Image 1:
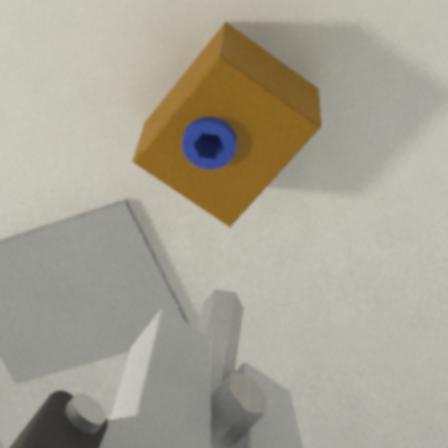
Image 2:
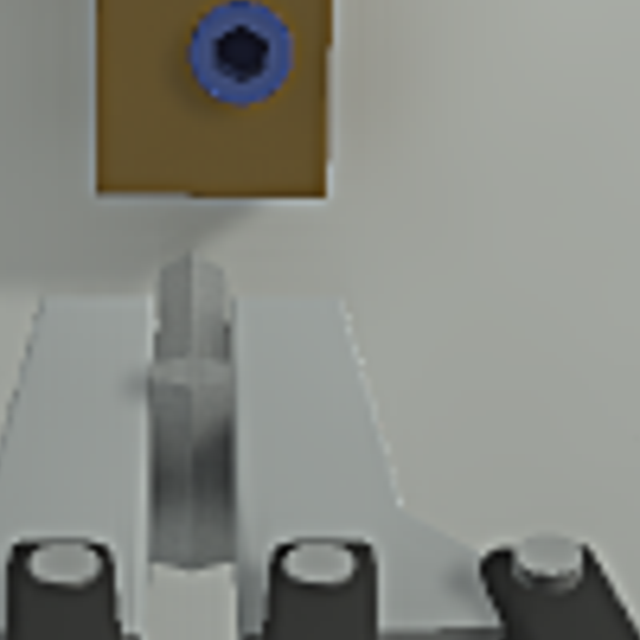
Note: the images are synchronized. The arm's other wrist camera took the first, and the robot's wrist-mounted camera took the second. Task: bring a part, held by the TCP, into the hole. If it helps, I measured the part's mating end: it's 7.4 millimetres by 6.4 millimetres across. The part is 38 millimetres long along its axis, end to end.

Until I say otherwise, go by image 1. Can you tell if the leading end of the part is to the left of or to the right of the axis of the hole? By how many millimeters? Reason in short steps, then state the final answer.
Tip at (223, 303), hole at (208, 146)
Gap along the axis ≈ 74.0 mm
Pushed straight in, it lands at (241, 123)
Its miss has a component of 29.6 px right
Scale that way ≈ 3.91 px/mm
Offset = 29.6 / 3.91 = 7.6 mm
Answer: 7.6 mm right
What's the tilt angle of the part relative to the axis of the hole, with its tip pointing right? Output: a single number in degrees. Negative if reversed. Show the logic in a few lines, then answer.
Tip at (223, 303)
10 mm back along its center line: (217, 338)
If it were straight, that would be at (220, 339)
The difference has a component of 2.6 px left
At about 5.82 px/mm, that's 2.6 / 5.82 = 0.4 mm
Its back end leans asin(0.4 / 10) = 2° that way, so its tip points right
Answer: +2
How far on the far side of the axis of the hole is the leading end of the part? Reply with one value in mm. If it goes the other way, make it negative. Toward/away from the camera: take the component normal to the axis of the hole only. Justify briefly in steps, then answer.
Tip at (223, 303), hole at (208, 146)
Gap along the axis ≈ 74.0 mm
Pushed straight in, it lands at (241, 123)
Its miss has a component of 26.8 px to the near side
Scale that way ≈ 3.49 px/mm
Offset = 26.8 / 3.49 = 7.7 mm
Answer: -7.7
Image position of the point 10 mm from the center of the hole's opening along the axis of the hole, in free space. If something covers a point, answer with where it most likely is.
(205, 165)
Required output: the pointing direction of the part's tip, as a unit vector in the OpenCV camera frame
[0.11, -0.38, 0.92]
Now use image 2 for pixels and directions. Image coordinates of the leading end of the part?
(192, 286)
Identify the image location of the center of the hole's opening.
(240, 54)
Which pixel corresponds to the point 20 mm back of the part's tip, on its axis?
(192, 353)
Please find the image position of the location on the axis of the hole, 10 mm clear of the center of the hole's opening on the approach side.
(239, 67)
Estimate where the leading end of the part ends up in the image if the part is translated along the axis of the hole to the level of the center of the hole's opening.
(219, 129)
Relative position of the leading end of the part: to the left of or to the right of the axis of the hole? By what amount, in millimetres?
2.9 mm left
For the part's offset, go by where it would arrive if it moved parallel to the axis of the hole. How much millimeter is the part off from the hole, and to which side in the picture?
2.9 mm to the left
